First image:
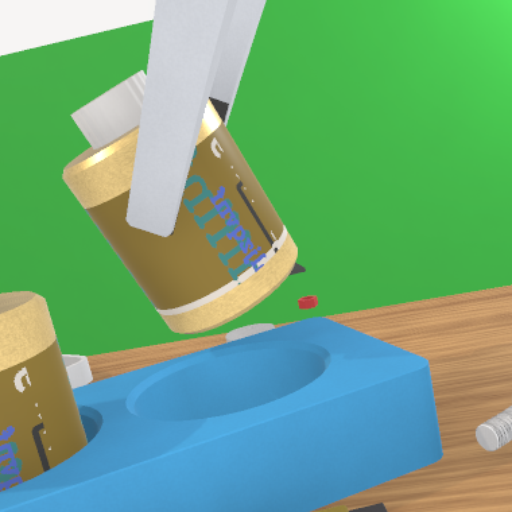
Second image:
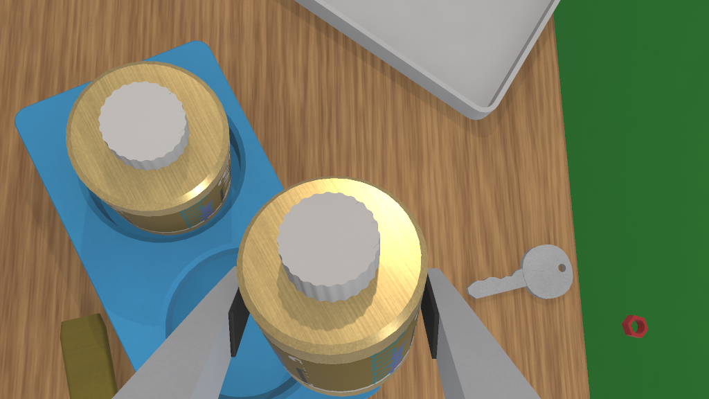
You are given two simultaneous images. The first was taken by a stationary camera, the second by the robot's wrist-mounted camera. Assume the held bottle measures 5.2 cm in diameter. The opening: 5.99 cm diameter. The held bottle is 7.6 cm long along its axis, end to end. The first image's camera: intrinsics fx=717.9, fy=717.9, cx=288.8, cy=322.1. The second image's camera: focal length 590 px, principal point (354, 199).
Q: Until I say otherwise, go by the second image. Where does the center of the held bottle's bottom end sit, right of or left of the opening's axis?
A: right
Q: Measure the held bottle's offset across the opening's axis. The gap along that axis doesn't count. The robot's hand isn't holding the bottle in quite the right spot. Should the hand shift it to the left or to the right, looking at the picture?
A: It should shift it to the left.
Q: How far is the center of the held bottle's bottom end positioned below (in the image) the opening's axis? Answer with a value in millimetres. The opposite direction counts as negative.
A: 0
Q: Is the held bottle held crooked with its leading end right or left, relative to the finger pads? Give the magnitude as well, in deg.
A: 2.5 degrees right
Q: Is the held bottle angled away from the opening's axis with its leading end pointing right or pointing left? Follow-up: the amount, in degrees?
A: 12.2 degrees right
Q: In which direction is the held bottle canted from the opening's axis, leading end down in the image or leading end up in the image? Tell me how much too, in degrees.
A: 16.8 degrees down
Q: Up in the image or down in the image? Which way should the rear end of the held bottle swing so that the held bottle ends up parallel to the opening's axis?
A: down
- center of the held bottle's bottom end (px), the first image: (235, 290)
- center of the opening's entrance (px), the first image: (228, 376)
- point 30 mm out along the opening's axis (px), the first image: (206, 282)
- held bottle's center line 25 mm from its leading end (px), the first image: (196, 230)
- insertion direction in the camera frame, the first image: [0.20, 0.95, 0.25]
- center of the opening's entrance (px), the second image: (245, 324)
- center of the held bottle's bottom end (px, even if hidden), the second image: (343, 323)
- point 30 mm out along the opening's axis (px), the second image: (246, 325)
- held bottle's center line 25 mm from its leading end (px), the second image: (339, 301)
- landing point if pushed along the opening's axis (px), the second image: (334, 322)
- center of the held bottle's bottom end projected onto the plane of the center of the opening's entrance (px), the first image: (247, 341)
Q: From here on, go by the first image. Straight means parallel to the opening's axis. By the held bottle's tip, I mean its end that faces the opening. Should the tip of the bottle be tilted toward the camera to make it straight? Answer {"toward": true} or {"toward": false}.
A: {"toward": true}
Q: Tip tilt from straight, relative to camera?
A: 7.9° away from the camera.
